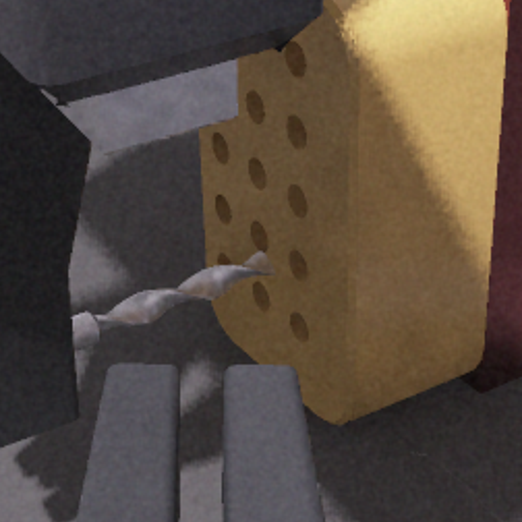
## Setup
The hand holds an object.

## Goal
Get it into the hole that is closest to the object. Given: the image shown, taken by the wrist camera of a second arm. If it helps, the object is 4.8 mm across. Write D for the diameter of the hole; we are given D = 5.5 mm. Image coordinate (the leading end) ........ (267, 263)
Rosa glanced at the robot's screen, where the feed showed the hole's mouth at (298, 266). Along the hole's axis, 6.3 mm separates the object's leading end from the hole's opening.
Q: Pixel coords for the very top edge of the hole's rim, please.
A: (292, 249)
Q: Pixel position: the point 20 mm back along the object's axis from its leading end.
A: (157, 303)
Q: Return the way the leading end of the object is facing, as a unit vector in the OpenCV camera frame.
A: [0.83, -0.31, 0.46]
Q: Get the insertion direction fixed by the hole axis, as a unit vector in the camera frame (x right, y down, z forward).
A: [0.86, -0.30, 0.41]
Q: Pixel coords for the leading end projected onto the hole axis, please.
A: (264, 278)
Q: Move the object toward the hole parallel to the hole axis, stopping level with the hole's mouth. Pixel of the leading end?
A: (301, 251)
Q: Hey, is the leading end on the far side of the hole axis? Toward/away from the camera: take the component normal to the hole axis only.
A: No
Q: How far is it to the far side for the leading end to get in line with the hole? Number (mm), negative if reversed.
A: 3
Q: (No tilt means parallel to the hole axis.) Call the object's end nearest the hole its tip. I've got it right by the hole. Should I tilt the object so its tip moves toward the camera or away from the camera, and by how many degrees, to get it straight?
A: Tip toward the camera, 3°
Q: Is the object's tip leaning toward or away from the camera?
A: It's leaning away from the camera.
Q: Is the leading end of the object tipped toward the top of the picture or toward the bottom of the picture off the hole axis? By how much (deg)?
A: Up, 1°
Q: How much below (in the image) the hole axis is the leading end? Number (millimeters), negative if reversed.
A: -2
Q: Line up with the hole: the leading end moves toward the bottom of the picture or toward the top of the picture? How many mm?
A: Down, 2 mm
